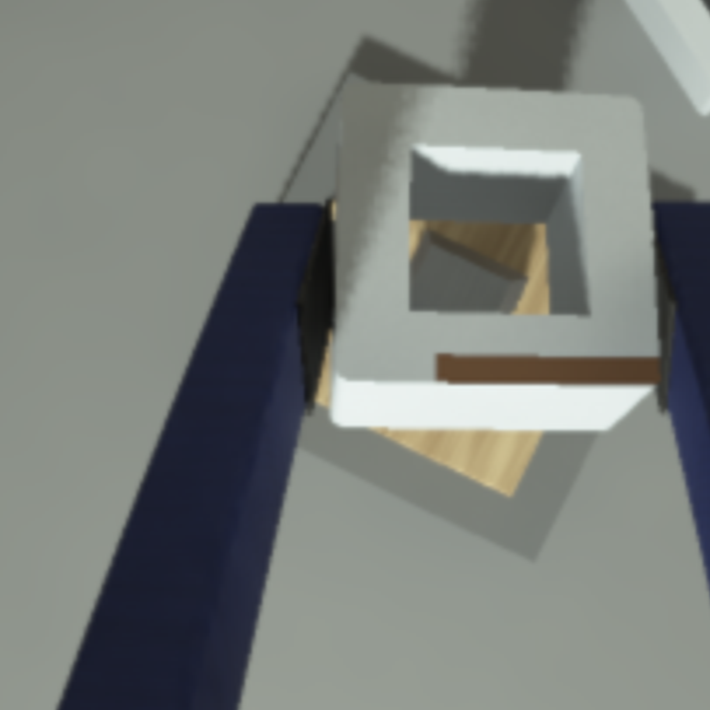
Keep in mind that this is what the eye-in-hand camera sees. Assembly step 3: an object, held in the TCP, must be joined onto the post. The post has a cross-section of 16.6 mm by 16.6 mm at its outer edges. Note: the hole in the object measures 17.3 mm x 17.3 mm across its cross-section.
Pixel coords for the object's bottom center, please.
(472, 293)

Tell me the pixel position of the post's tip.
(452, 302)

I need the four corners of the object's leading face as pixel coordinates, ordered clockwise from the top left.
(336, 161), (600, 172), (615, 430), (329, 426)

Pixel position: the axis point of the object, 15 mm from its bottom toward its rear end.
(493, 243)

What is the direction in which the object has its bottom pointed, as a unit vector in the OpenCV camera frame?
[-0.14, 0.40, 0.91]

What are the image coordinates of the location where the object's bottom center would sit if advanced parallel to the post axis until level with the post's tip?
(475, 313)

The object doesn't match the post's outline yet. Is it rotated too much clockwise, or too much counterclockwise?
It's rotated too much counterclockwise.

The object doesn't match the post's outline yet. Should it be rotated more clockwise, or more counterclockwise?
It should be rotated more clockwise.

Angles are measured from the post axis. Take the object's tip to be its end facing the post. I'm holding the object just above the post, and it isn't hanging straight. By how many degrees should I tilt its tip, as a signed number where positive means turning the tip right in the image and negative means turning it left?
8°

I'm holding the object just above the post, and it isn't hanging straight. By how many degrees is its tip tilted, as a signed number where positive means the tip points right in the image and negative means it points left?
-8°

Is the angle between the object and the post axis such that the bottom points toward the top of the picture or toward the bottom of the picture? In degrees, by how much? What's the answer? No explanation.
Down, 15°

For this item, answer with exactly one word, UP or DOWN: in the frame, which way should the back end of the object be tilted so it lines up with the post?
DOWN

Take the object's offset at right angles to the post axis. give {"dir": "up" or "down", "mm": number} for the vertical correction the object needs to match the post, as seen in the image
{"dir": "up", "mm": 1.6}

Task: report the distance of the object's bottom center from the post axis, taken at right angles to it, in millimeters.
3.6 mm
